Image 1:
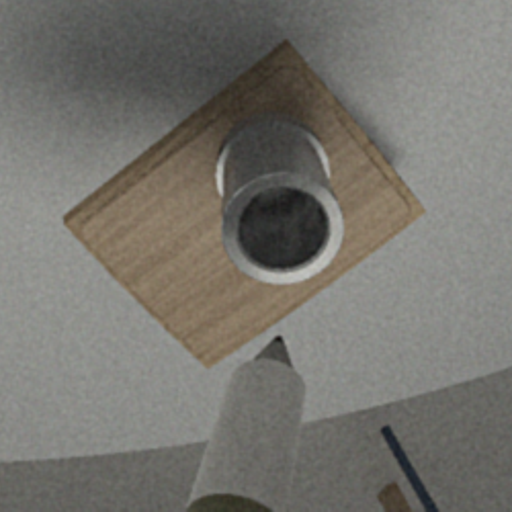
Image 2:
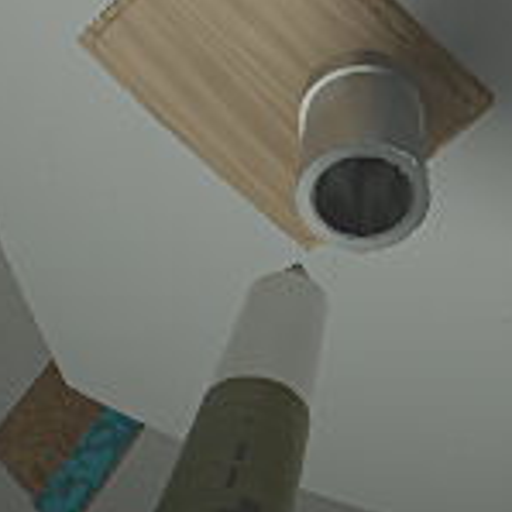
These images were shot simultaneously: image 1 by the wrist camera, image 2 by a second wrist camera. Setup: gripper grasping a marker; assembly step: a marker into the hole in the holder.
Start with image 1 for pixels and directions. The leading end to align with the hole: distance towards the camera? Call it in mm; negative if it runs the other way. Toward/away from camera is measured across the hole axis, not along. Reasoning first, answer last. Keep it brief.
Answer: Image 1: leading end at [279, 337], hole at [283, 231]
Image 2: leading end at [297, 266], hole at [362, 199]
Let g be the gap along the axis, d the offset away from image 1's camera, and s the offset to the right in image 1
s ≈ -5.0 mm
In image 1 it looks 24.9 mm out along the axis: 0.41 g + 0.91 d + 0.03 s = 24.9
In image 2 it looks 14.8 mm out along the axis: 0.52 g + 0.17 d + 0.84 s = 14.8
Solving: g = 32.3 mm, d = 13.0 mm
Answer: 13.0

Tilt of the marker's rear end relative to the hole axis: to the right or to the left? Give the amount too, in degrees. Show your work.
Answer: Leading end at [279, 337]
50 mm back along its center line: [242, 489]
If it were straight, that would be at [299, 486]
The difference has a component of 56.9 px to the left
At about 5.85 px/mm, that's 56.9 / 5.85 = 9.7 mm
Its rear end leans asin(9.7 / 50) = 11° that way, so its leading end points to the right
Answer: left, 11 degrees

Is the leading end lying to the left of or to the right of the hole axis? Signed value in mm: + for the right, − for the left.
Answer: -5.0

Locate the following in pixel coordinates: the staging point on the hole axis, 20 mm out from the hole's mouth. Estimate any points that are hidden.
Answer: [289, 264]

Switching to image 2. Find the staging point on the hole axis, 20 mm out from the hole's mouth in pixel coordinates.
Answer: [363, 243]

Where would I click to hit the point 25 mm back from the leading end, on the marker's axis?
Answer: [283, 319]

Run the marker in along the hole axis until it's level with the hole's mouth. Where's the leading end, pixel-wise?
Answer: [306, 192]

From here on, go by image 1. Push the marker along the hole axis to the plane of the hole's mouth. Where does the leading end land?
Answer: [271, 275]

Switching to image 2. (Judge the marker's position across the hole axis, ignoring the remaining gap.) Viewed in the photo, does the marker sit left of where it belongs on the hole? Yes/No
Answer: Yes

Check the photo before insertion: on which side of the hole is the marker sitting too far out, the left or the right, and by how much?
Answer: The left, 13.8 mm
